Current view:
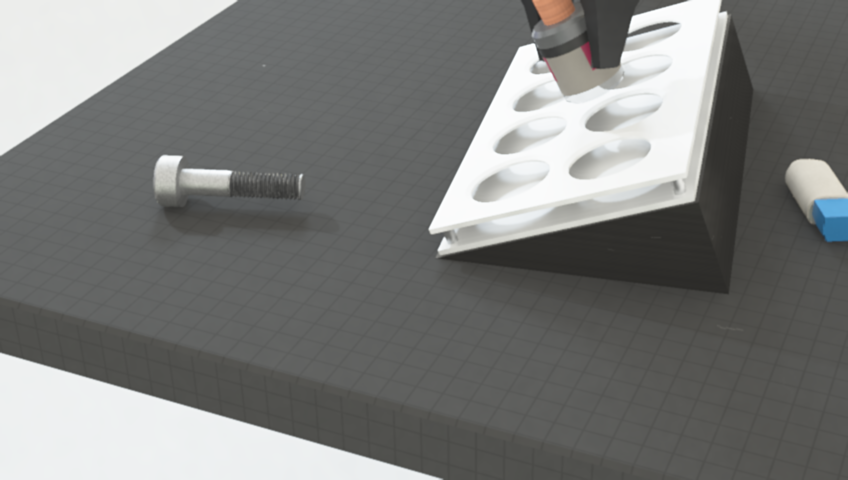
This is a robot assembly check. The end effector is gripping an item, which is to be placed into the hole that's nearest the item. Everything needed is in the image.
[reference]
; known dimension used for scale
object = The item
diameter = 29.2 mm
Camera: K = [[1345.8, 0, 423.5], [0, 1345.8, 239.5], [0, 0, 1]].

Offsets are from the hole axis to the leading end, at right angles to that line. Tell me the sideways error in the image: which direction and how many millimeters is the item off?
Left, 7.6 mm
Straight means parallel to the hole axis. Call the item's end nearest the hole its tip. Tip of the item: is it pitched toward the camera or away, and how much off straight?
Toward, 2°
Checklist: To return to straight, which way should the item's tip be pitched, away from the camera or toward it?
The tip should be pitched 2° away from the camera.
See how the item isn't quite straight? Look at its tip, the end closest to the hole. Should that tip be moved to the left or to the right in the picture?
Left
